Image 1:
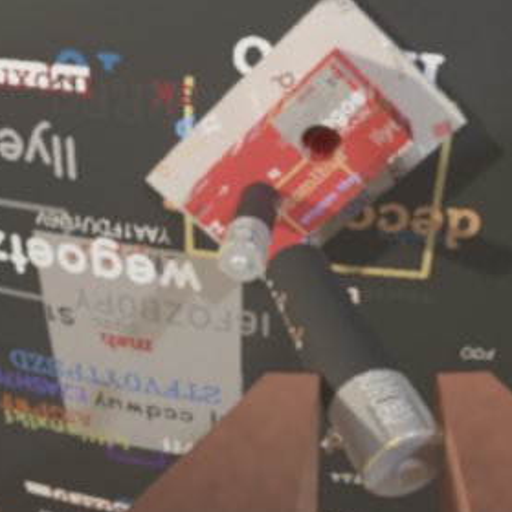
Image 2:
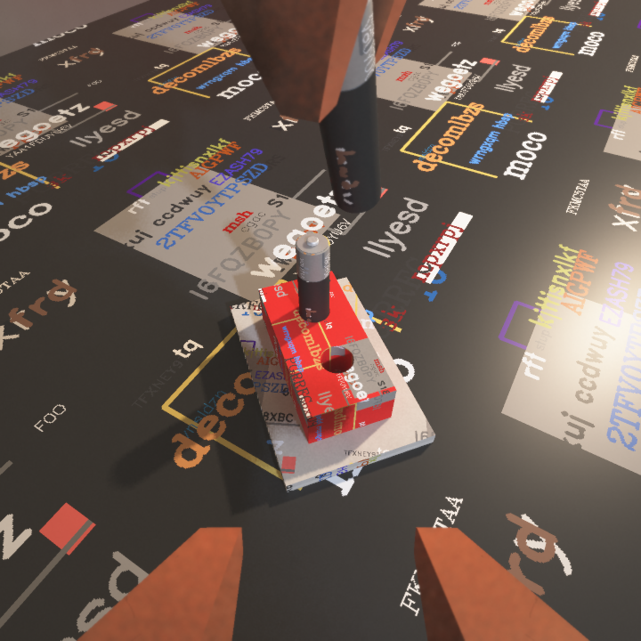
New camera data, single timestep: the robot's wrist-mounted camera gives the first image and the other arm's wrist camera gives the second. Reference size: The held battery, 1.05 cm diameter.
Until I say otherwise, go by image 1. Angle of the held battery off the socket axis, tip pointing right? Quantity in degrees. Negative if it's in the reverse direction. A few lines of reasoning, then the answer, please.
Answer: Tip at [295, 270]
30 mm back along its center line: [362, 389]
If it were straight, that would be at [273, 400]
The difference has a component of 86.3 px right
At about 8.2 px/mm, that's 86.3 / 8.2 = 10.5 mm
Its tail end leans asin(10.5 / 30) = 20° that way, so its tip points left
Answer: -20
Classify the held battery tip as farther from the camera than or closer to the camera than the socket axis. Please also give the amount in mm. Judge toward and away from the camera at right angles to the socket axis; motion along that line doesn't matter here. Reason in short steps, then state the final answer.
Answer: Image 1: tip at [295, 270], socket at [320, 144]
Image 2: tip at [357, 194], socket at [337, 359]
Let g be the gap along the axis, d the offset away from image 1's camera, and s the offset to the right in image 1
s ≈ -0.8 mm
In image 1 it looks 20.5 mm out along the axis: 0.38 g + 0.92 d + 0.01 s = 20.5
In image 2 it looks 36.3 mm out along the axis: 0.6 g + 0.43 d - 0.67 s = 36.3
Solving: g = 62.0 mm, d = -3.3 mm
Answer: 3.3 mm closer
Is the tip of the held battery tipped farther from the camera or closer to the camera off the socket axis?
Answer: farther
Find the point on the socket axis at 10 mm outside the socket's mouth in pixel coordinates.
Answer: [318, 160]
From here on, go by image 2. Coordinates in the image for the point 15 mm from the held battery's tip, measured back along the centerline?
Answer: [351, 145]
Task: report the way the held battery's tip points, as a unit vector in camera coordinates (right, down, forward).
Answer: [0.15, 0.36, 0.92]
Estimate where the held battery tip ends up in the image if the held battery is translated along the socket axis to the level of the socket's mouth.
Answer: [347, 362]
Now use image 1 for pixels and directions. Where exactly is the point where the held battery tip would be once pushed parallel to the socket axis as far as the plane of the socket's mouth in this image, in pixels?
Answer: [320, 130]
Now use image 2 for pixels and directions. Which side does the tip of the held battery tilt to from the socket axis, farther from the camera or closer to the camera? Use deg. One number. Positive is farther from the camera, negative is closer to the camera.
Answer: 20
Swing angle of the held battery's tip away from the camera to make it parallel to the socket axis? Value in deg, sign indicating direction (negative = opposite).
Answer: -20
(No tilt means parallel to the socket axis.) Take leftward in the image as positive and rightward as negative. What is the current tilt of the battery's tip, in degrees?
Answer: -7°
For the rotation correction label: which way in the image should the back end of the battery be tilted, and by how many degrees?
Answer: Right, 7°
